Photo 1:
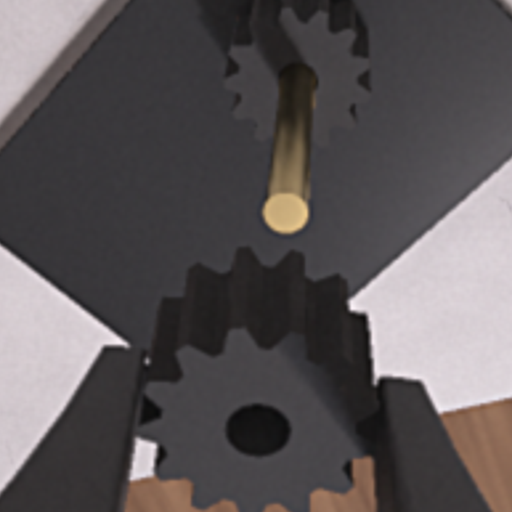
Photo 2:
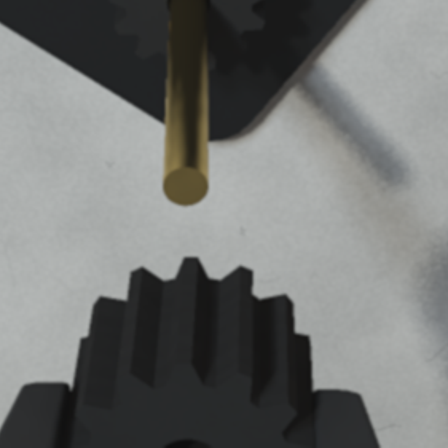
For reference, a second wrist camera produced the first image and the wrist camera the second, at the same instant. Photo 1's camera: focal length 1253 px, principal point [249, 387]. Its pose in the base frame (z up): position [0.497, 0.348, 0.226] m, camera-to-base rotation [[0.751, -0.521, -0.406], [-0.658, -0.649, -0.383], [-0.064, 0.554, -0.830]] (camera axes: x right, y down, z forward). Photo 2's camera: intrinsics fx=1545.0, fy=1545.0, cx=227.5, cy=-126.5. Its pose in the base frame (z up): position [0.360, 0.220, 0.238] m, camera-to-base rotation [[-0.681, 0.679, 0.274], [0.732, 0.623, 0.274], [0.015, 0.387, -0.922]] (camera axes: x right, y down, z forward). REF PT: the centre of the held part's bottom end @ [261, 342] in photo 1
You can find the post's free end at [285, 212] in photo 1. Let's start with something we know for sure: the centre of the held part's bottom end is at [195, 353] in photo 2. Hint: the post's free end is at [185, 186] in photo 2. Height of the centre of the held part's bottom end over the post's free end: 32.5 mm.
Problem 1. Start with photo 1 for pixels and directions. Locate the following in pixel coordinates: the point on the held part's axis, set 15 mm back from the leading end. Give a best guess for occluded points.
[258, 420]
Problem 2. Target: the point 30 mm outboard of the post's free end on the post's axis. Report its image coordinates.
[275, 326]
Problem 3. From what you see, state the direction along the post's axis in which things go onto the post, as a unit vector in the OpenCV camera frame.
[0.06, -0.55, 0.83]
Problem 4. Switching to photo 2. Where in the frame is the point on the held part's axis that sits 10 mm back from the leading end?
[191, 418]
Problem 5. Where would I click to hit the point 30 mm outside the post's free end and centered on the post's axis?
[182, 343]
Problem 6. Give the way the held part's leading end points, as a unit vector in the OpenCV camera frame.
[0.02, -0.37, 0.93]
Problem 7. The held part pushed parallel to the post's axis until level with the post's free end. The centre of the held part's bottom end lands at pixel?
[196, 181]
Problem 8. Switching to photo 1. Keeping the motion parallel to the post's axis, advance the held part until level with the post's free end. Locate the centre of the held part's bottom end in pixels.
[274, 216]
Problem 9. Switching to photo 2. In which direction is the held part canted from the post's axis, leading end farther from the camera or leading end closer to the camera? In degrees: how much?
farther, 0.8 degrees
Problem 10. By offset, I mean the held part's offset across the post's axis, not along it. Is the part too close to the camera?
Yes.
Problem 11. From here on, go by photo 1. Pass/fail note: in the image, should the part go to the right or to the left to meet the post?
To the right
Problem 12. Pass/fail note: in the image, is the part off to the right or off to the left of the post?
Off to the left
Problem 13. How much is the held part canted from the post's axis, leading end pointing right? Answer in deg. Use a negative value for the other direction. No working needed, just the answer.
-2.0
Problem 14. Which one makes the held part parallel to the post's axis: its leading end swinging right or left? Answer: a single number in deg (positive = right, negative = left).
+2.0
